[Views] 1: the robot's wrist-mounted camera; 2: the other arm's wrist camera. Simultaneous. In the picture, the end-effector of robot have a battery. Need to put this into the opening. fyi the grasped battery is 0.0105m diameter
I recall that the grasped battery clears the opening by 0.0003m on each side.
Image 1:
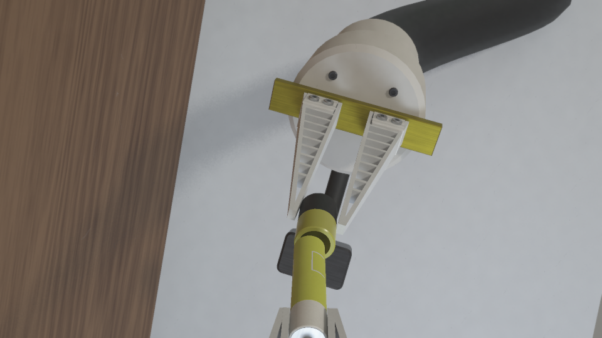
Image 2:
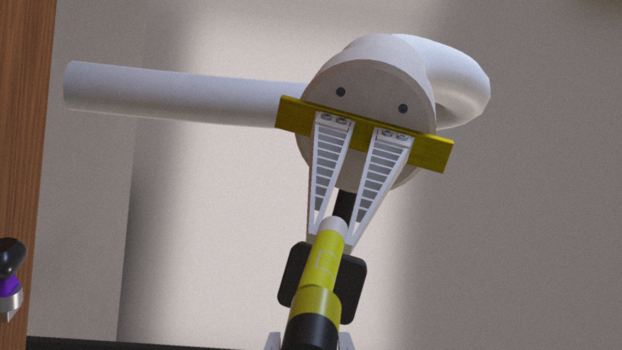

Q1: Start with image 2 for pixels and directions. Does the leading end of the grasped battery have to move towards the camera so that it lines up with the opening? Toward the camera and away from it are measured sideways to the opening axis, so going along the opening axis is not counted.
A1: Yes
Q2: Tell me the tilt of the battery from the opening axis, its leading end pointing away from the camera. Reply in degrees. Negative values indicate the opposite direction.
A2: -1
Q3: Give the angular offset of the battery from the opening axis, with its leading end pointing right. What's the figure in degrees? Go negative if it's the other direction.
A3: -4
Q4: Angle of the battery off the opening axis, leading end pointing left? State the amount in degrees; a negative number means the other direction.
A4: 4
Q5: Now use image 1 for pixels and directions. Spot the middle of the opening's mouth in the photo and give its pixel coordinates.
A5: (314, 244)
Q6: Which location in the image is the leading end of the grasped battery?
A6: (309, 247)
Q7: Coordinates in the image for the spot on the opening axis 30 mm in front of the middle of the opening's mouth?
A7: (307, 301)
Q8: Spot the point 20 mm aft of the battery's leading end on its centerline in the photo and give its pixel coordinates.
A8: (308, 284)
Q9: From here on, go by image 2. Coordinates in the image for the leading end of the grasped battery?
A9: (312, 299)
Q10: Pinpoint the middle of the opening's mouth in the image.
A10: (316, 306)
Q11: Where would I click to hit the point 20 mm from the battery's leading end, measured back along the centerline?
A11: (323, 263)
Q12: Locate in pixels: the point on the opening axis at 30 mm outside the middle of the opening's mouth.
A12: (326, 250)
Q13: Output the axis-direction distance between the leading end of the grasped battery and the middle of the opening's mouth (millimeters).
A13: 4
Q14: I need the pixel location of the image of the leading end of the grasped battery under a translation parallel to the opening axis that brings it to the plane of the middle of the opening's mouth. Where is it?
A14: (310, 308)
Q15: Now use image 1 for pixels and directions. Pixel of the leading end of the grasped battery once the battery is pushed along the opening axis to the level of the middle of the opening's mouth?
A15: (310, 241)
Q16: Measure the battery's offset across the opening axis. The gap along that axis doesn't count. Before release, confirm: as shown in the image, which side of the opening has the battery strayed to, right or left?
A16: Left
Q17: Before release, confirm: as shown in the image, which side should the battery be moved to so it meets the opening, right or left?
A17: Right
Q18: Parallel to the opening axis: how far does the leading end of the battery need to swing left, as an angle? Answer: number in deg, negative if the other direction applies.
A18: -4
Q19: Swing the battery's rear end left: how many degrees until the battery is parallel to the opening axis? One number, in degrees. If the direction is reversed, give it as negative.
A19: 4
